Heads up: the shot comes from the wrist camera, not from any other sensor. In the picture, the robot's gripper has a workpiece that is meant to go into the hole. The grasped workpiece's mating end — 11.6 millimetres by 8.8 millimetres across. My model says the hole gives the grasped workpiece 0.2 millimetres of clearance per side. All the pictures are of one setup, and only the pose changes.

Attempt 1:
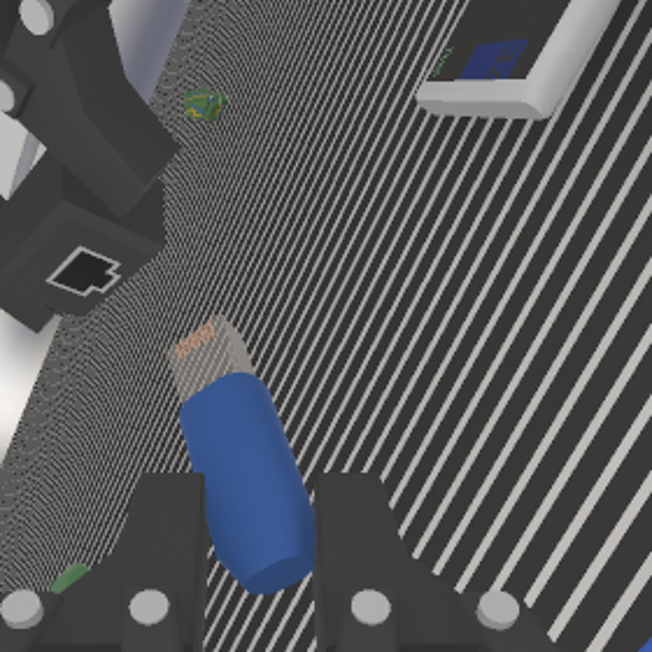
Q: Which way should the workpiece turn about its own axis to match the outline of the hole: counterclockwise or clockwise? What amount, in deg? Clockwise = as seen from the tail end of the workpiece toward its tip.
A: Counterclockwise, 19°
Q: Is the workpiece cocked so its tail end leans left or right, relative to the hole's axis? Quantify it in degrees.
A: Right, 9°
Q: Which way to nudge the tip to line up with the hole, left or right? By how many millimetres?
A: Left, 21.7 mm
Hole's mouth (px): (82, 272)
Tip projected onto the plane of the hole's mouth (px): (199, 238)

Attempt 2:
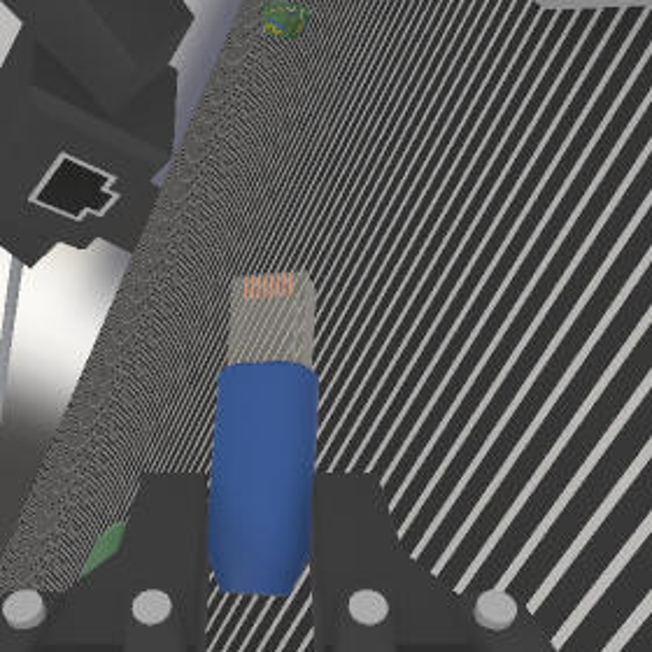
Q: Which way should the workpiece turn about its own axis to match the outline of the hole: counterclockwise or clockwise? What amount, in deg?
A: Counterclockwise, 36°
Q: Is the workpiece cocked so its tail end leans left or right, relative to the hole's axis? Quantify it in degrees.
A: Left, 2°
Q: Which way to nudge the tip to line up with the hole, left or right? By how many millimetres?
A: Left, 31.7 mm
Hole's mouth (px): (71, 188)
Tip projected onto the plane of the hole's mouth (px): (276, 214)

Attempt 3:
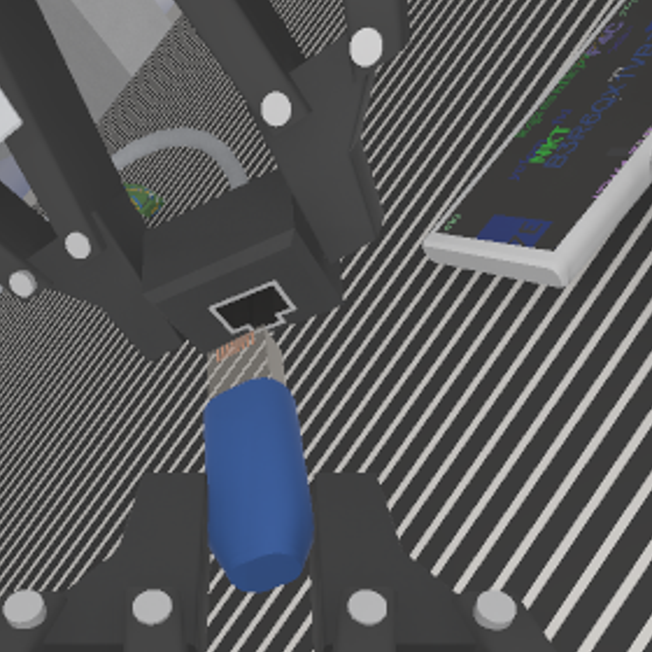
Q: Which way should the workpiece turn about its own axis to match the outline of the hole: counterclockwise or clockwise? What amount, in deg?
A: 0°
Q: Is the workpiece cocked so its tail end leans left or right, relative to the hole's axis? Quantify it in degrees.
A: Right, 2°
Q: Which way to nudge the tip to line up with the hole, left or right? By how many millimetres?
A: Right, 1.8 mm
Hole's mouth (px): (252, 308)
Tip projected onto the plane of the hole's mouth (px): (242, 316)

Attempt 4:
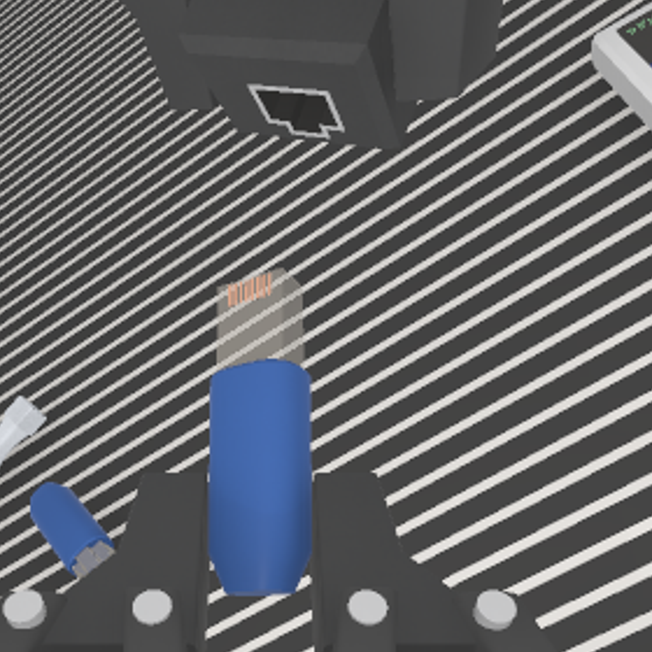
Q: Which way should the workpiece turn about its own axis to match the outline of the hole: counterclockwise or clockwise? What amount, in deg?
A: Clockwise, 8°
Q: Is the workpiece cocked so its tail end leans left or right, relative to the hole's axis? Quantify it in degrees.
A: Right, 19°
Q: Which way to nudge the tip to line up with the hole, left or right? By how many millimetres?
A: Left, 4.6 mm
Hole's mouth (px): (296, 107)
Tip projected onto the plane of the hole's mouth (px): (318, 134)

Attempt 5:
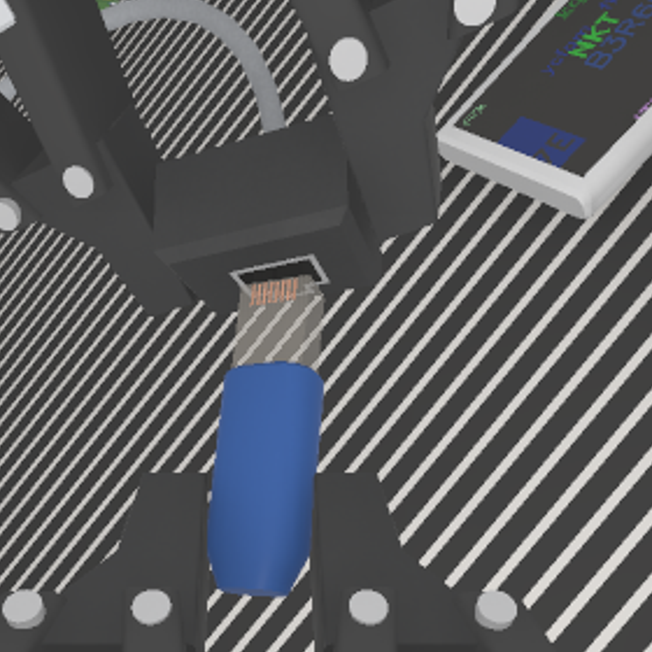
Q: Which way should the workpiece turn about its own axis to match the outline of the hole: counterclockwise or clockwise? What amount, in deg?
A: Clockwise, 2°
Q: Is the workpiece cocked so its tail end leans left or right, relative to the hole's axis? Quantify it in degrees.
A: Left, 5°
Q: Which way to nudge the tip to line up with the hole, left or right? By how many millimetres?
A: Left, 0.5 mm
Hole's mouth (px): (280, 277)
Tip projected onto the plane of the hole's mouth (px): (283, 281)

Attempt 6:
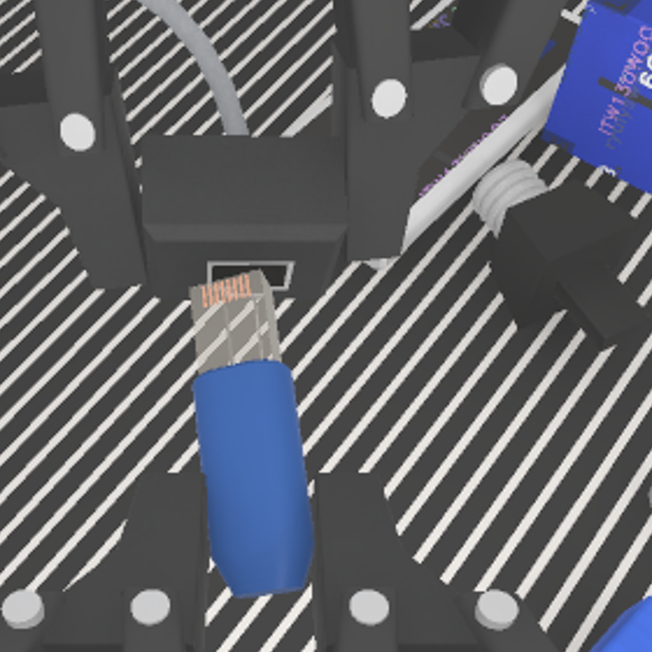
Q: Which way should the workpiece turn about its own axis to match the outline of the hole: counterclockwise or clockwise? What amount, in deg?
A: Clockwise, 21°
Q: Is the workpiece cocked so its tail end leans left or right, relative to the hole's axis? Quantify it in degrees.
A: Right, 4°
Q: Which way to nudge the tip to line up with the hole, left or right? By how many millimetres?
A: Right, 3.0 mm
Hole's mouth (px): (249, 276)
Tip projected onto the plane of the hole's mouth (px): (230, 268)

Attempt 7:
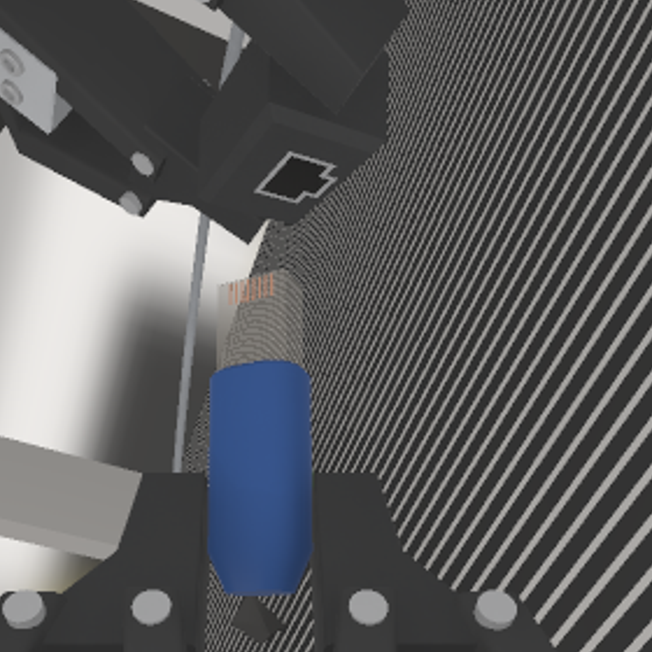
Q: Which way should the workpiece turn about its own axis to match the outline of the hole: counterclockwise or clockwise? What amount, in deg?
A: Counterclockwise, 39°
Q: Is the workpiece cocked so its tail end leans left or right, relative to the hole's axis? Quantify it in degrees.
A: Right, 1°
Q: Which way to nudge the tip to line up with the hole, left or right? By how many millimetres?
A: Right, 5.0 mm
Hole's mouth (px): (293, 179)
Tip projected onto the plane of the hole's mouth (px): (263, 149)
